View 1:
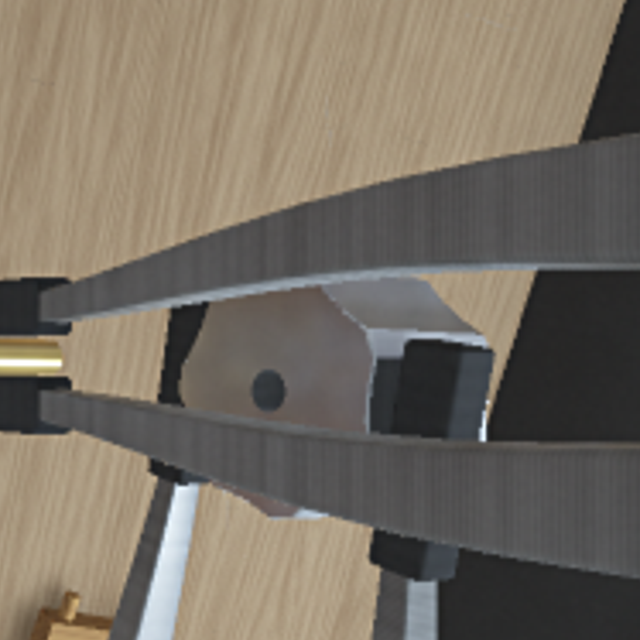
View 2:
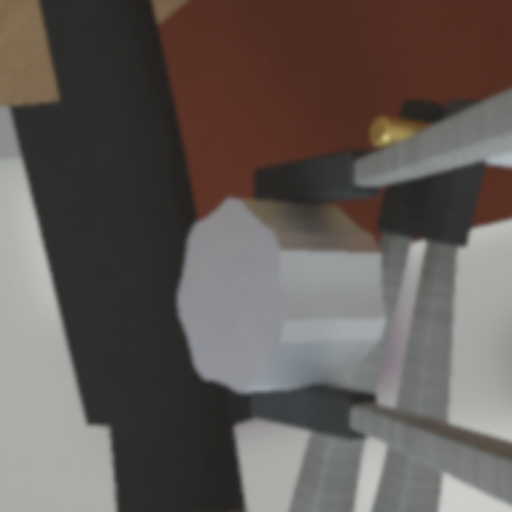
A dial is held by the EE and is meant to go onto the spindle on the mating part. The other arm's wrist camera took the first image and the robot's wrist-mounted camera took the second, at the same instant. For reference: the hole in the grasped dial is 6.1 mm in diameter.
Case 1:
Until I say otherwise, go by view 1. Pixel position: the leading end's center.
(268, 391)
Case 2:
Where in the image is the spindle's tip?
(54, 357)
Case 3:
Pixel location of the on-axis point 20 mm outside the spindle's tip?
(149, 359)
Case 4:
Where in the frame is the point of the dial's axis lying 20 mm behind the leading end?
(366, 393)
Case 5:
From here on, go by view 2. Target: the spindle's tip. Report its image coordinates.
(377, 131)
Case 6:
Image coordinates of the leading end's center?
(324, 295)
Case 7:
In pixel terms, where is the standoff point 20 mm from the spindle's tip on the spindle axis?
(299, 120)
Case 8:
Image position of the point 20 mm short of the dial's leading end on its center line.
(242, 295)
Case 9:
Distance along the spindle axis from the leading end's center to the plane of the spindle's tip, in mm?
12.1 mm
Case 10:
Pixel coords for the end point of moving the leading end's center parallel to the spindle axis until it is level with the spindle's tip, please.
(370, 296)
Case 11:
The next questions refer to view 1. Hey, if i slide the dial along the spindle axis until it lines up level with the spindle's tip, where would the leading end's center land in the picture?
(203, 390)
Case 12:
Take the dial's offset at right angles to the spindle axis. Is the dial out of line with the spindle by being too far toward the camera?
Yes
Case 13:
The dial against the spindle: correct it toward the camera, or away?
away
